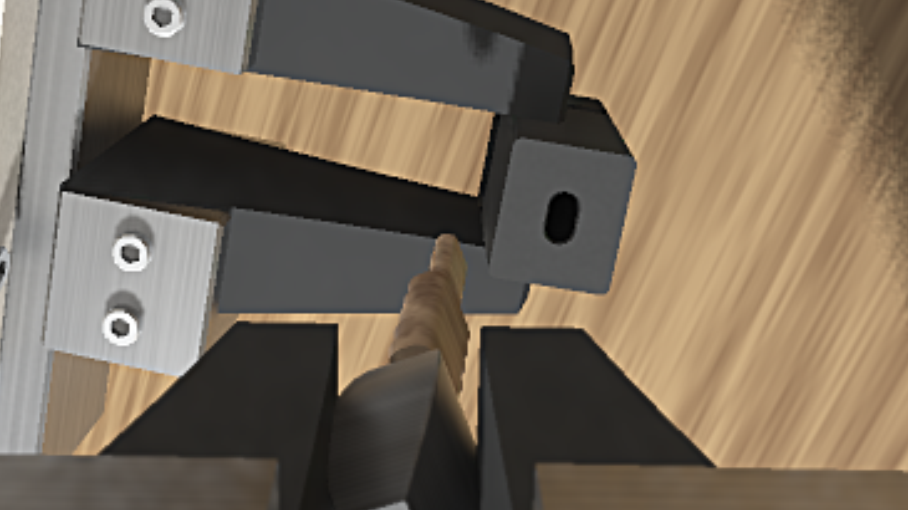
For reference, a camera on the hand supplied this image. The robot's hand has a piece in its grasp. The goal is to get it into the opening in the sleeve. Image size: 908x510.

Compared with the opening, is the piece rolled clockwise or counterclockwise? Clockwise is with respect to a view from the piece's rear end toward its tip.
Counterclockwise

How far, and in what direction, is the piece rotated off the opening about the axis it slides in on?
30 degrees counterclockwise

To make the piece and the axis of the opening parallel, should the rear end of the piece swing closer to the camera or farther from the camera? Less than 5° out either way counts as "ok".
ok

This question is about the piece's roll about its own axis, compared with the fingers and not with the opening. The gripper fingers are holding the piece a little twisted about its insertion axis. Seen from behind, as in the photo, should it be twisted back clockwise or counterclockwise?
Clockwise
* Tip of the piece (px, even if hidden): (452, 253)
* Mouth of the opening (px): (562, 217)
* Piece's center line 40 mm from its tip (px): (406, 461)
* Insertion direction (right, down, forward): [0.00, -0.21, 0.98]
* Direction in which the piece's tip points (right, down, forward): [0.10, -0.19, 0.98]
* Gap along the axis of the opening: 0.004 m
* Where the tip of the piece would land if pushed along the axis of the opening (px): (451, 239)
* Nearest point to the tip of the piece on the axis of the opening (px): (566, 230)
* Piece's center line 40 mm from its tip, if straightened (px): (467, 479)
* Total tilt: 6°
